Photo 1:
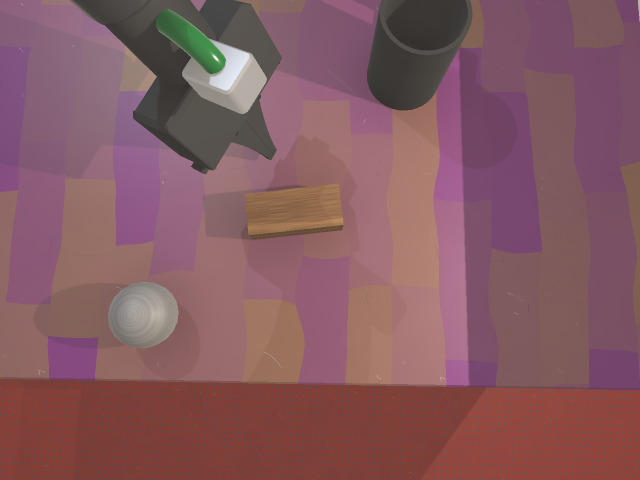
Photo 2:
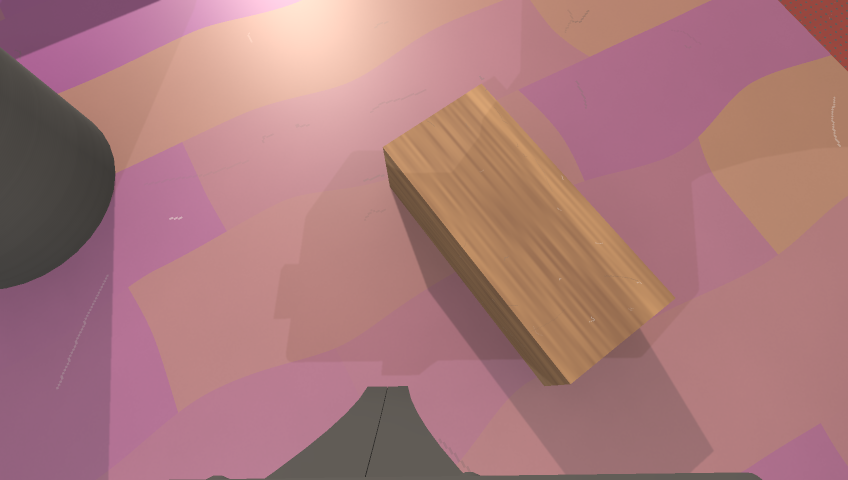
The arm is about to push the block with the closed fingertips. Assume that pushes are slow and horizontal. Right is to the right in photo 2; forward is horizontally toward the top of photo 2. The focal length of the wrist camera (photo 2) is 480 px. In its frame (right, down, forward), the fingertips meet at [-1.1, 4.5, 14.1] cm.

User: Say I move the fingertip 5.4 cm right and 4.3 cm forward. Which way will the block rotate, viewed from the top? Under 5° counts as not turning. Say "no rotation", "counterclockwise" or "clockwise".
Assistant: counterclockwise
